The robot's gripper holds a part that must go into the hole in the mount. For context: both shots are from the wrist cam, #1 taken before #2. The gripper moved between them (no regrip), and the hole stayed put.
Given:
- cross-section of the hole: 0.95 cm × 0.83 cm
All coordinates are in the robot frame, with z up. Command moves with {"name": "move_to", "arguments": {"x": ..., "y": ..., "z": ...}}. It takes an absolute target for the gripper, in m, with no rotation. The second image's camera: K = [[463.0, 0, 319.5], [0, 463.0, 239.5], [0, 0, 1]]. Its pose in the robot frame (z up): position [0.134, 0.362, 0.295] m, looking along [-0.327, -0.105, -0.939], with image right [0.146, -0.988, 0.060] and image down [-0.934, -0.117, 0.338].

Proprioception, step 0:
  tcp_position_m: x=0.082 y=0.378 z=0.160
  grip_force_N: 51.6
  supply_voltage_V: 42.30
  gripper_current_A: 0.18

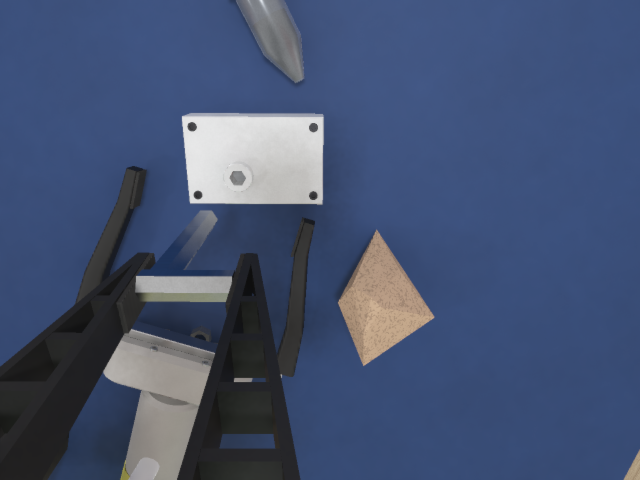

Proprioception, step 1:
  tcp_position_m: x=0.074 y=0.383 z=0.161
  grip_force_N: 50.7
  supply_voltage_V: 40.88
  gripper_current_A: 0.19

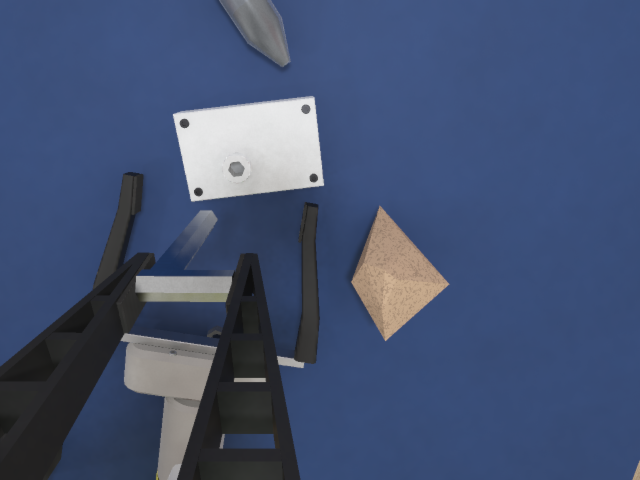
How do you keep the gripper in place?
{"name": "move_to", "arguments": {"x": 0.074, "y": 0.383, "z": 0.161}}

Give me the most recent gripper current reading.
0.19 A
